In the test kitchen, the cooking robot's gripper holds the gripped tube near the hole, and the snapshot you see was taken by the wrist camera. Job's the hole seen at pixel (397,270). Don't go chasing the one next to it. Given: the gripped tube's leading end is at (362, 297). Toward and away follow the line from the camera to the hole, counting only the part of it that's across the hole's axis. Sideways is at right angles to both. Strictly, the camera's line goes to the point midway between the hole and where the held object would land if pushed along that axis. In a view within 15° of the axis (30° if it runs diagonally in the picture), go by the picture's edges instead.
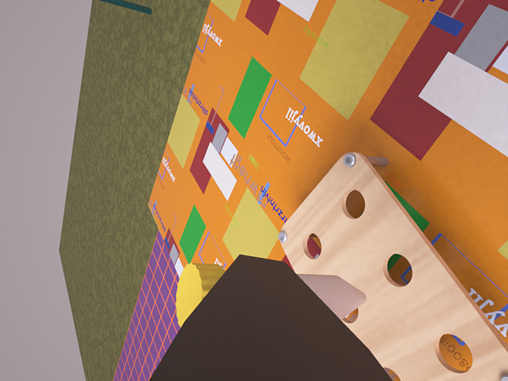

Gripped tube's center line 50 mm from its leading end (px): (227, 298)
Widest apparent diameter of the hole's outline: 35 px
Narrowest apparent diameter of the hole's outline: 28 px
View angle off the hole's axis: 34.7°
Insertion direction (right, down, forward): [0.81, -0.01, 0.59]
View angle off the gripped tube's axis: 43.0°
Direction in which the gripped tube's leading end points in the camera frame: [0.85, 0.14, 0.50]
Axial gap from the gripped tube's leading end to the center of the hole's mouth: 43.9 mm
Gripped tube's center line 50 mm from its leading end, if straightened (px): (235, 333)
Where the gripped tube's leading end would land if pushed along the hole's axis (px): (432, 277)
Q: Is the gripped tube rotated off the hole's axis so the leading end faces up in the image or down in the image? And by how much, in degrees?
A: Down, 10.2°
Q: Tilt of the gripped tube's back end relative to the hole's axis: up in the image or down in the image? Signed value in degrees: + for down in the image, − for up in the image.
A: -10.2
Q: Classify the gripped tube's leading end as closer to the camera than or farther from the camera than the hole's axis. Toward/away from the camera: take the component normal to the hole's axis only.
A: Closer
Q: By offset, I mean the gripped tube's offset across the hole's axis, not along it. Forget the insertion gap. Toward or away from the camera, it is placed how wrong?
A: Too much toward the camera
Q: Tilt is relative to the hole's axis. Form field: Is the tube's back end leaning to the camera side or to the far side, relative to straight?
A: The back end leans 2.0° to the far side.
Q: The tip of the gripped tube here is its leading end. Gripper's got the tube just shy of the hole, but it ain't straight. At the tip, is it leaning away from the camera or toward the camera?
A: Toward
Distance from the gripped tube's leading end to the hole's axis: 15.6 mm
